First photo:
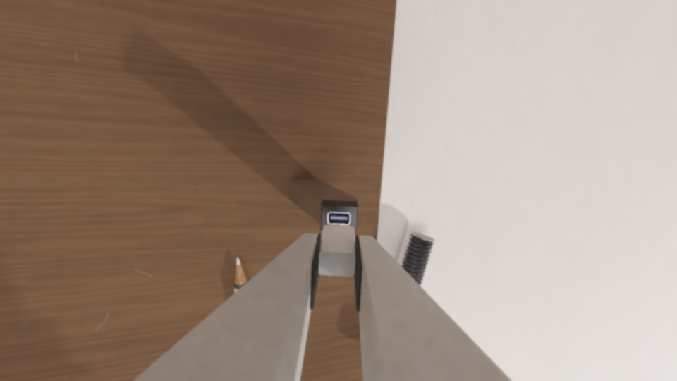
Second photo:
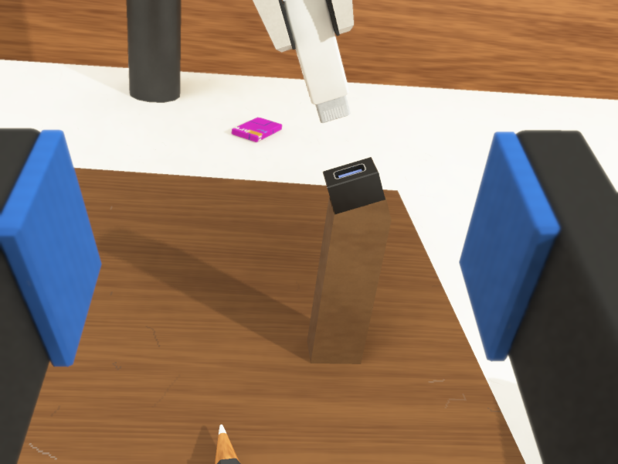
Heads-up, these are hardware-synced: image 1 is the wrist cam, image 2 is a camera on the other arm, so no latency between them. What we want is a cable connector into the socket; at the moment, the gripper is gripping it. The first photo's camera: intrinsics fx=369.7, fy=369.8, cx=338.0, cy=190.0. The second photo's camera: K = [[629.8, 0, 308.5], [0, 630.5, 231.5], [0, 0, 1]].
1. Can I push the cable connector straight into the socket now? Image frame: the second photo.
Yes. It's lined up and straight, so slide it straight in.
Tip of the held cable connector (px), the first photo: [338, 230]
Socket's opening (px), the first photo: [339, 218]
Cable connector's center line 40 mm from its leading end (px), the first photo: [336, 263]
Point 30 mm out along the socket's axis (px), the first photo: [338, 236]
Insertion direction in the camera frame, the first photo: [0.01, -0.17, 0.98]
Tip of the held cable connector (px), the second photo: [335, 116]
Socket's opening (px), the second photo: [349, 171]
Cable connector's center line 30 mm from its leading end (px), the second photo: [310, 27]
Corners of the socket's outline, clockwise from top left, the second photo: [333, 172], [362, 163], [365, 170], [336, 179]
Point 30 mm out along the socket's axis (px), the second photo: [327, 91]
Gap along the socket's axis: 20.8 mm
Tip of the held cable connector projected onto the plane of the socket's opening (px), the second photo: [349, 171]
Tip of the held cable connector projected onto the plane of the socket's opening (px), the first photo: [339, 218]
